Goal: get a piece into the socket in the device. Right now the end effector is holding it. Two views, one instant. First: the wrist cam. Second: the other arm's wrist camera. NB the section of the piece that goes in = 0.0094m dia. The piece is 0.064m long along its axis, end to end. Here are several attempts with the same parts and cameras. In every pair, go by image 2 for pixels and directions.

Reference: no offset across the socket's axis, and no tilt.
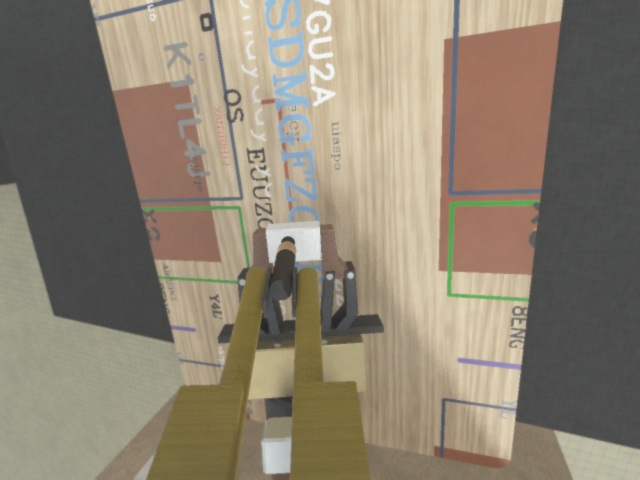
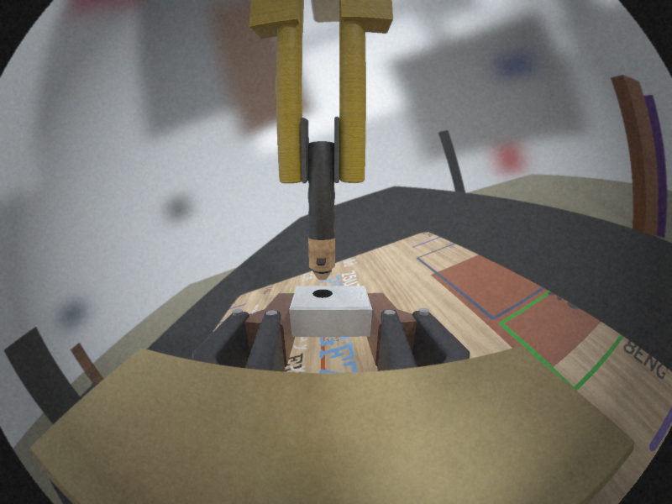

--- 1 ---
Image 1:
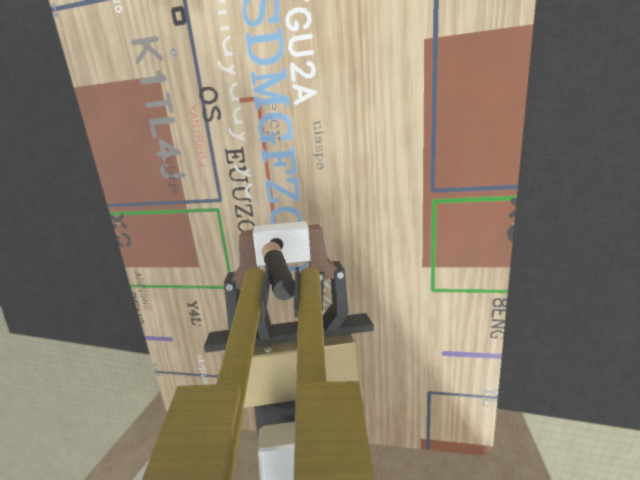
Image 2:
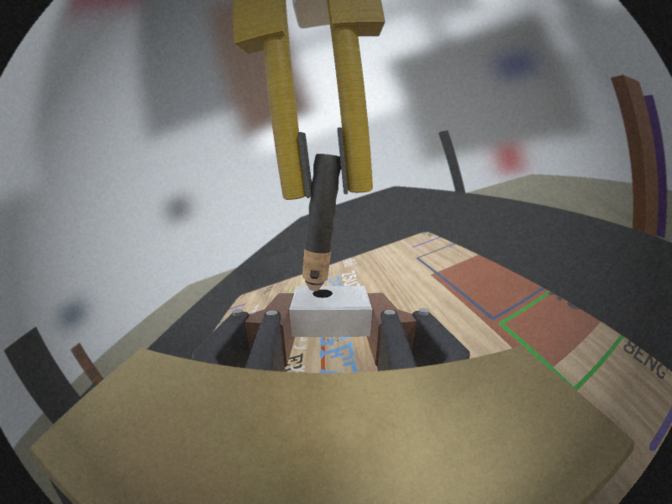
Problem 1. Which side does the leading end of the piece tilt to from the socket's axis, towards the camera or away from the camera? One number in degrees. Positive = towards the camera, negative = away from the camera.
-1
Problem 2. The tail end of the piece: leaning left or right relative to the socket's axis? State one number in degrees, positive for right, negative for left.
+7
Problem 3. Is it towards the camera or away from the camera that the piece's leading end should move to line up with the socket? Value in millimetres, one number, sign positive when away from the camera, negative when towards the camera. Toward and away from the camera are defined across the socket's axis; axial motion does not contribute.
+0.4
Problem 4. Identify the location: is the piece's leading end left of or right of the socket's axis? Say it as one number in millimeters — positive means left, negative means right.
+4.3
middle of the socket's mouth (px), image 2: (322, 293)
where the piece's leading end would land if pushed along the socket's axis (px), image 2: (314, 294)

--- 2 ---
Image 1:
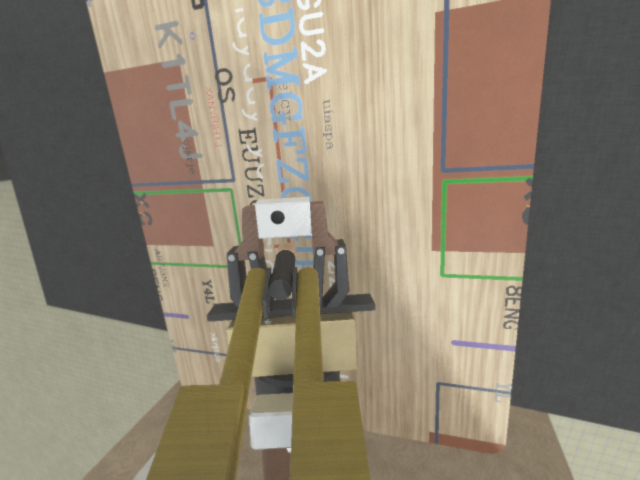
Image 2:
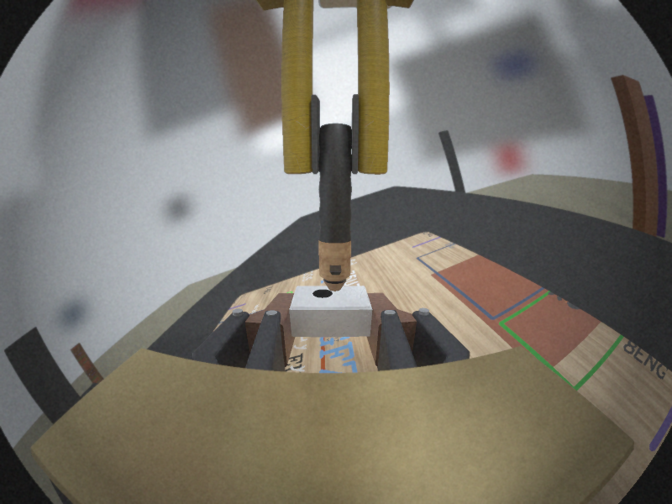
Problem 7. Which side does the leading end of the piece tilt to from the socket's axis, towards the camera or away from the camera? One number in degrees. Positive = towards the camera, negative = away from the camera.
+1
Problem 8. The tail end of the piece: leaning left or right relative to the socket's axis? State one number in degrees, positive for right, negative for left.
0
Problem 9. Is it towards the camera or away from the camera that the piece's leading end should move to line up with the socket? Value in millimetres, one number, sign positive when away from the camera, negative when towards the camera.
+19.0
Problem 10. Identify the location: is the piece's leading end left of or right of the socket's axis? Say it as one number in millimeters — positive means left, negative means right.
-5.5
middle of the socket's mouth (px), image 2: (322, 293)
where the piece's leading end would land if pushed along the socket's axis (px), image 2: (334, 312)

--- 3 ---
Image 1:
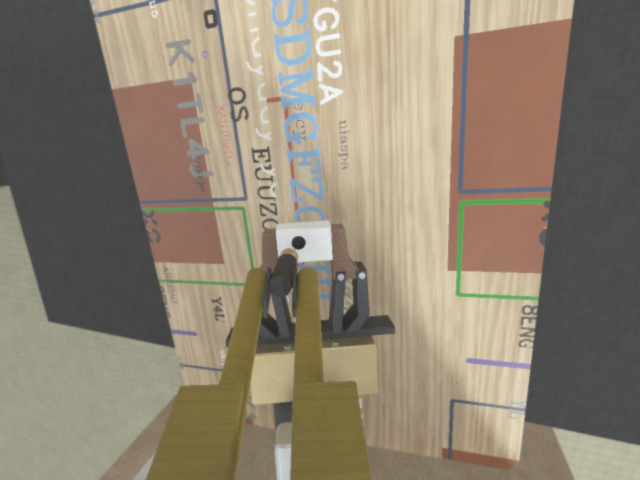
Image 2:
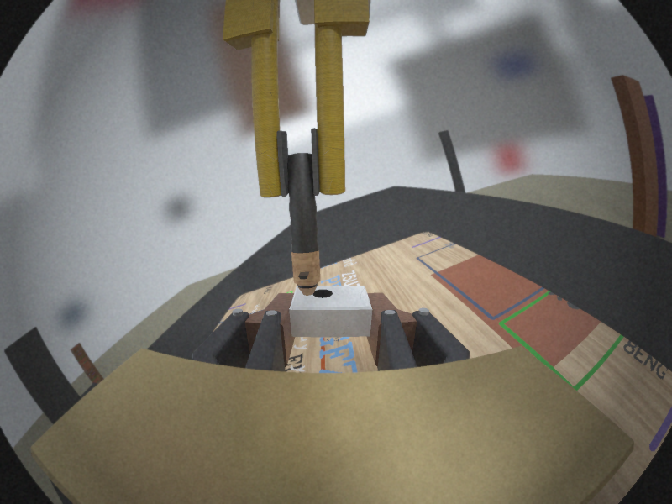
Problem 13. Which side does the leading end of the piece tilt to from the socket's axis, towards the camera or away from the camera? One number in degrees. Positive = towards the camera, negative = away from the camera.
+7
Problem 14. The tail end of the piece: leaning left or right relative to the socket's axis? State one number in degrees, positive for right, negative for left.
-2
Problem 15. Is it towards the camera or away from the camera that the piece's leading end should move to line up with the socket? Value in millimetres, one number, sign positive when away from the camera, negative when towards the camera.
+6.5
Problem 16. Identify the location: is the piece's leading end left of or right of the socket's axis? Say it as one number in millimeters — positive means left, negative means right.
+7.0
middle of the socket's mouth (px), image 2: (322, 293)
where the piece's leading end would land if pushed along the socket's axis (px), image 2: (308, 299)

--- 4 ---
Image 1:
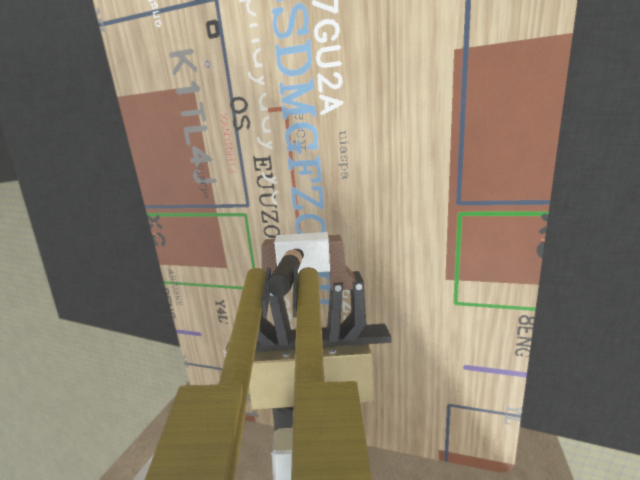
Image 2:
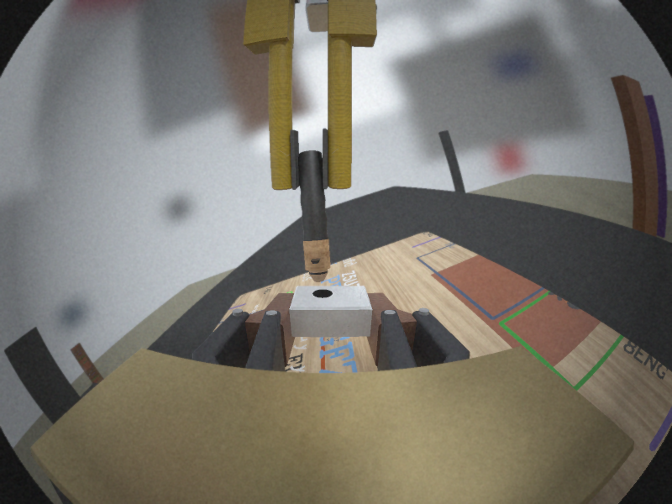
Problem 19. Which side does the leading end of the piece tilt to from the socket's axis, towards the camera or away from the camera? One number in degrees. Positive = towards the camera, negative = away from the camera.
+10
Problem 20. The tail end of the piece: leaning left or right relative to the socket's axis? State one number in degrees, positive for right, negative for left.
-4
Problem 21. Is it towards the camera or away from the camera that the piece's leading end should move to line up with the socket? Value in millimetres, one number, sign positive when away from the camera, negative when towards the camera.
-1.6
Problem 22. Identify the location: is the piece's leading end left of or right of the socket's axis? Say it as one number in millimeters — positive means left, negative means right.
+1.6
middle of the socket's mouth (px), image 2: (322, 293)
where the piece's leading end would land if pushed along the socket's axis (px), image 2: (319, 292)
